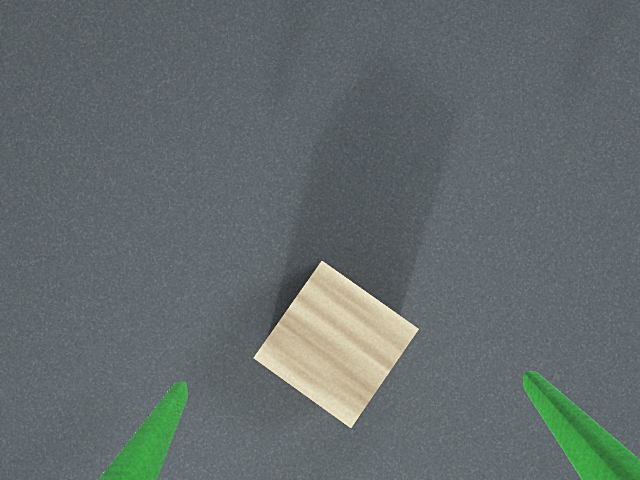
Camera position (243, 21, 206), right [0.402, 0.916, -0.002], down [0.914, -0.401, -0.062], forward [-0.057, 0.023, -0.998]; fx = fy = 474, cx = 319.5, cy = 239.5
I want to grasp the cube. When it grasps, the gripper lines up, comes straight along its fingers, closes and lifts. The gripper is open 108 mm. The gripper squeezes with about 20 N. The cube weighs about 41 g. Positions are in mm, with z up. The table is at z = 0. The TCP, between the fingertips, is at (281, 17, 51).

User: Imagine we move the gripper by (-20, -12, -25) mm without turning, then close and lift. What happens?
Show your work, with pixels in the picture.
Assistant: Open fingertips: (156, 336) and (444, 327)
Their height above the table: 27 mm
Way in: clear.
The fingers overlap it by 17 mm from their tips.
Width at the pads: 55 mm
Once gripped, the pads press on it about 10° from head-on.
Weight: about 41 g
Center of mass: (334, 335)
The pads can hold that.
Answer: It's held firmly, and lifts cleanly.
